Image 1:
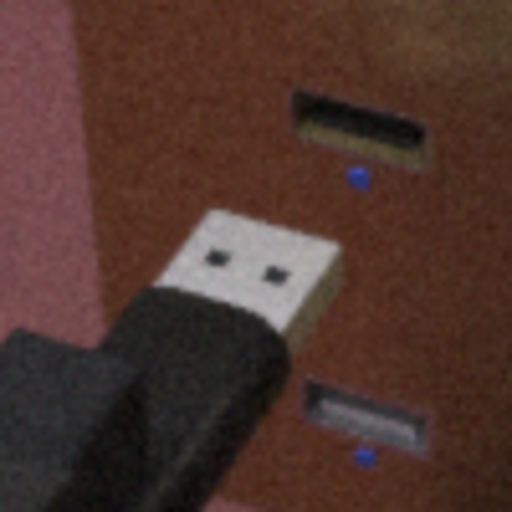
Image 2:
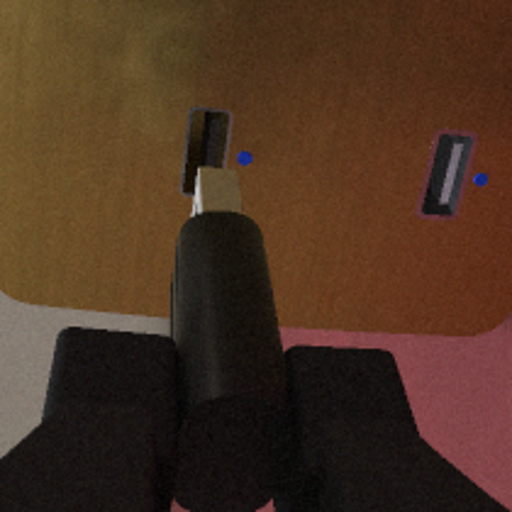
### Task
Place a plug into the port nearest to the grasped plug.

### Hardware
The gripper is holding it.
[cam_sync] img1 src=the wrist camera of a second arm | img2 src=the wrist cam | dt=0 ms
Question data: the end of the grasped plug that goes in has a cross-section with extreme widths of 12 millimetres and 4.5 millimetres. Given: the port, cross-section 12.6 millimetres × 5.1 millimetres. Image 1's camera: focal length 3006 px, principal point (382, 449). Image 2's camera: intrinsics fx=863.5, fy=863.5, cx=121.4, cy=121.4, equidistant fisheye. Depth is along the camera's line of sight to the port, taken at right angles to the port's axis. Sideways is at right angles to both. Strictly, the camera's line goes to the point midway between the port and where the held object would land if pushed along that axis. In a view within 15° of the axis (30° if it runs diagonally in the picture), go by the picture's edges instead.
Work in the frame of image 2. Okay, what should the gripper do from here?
It's lined up and straight, so slide it straight in.
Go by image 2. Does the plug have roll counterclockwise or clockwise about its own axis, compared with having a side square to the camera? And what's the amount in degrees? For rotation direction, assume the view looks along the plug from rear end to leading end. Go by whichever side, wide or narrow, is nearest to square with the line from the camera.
Clockwise, 11.6 degrees
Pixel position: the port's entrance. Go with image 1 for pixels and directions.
(359, 129)
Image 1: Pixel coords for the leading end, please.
(277, 245)
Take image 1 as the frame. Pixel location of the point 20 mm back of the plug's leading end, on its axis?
(168, 400)
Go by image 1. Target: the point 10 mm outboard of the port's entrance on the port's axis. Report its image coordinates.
(310, 198)
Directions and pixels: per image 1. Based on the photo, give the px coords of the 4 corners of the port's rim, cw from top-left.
(292, 88), (426, 124), (426, 170), (294, 134)
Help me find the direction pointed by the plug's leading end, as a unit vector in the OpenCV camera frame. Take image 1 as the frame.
[0.41, -0.65, 0.64]
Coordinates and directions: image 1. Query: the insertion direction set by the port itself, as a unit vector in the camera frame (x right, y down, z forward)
[0.41, -0.65, 0.64]
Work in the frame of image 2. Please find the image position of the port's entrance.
(205, 154)
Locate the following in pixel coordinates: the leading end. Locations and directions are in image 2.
(211, 212)
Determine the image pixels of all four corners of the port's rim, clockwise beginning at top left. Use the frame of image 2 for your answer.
(192, 109), (230, 113), (218, 196), (182, 193)
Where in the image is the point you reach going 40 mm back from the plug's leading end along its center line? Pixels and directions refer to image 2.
(229, 452)
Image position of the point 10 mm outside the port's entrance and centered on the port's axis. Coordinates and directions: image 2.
(208, 187)
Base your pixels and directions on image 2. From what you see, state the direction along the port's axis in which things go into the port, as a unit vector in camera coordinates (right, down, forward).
[0.05, -0.39, 0.92]
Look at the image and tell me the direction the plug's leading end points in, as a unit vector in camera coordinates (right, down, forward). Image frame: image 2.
[0.05, -0.39, 0.92]
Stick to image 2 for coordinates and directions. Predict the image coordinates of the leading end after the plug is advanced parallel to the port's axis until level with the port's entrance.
(206, 153)
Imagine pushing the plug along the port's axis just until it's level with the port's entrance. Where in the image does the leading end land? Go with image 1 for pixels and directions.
(360, 130)
